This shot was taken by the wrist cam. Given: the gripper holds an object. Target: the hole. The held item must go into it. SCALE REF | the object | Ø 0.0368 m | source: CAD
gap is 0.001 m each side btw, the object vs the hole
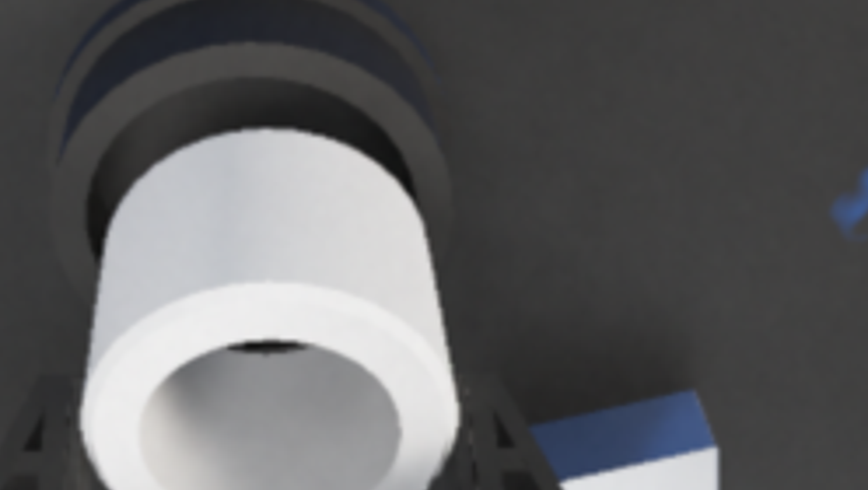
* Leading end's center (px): (266, 269)
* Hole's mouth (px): (252, 223)
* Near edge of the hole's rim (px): (246, 76)
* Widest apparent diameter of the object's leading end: 321 px
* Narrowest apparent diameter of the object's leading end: 255 px
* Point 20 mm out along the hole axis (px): (255, 333)
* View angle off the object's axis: 37 deg
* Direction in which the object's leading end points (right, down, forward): [0.00, -0.69, 0.73]
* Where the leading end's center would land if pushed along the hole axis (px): (264, 238)
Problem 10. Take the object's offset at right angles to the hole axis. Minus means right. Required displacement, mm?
1.4 mm
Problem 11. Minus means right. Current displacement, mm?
-1.4 mm
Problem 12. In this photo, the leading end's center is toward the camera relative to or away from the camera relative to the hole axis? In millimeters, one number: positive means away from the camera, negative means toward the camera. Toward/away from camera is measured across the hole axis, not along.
2.3
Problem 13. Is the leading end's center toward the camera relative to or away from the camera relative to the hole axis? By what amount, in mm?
2.3 mm away
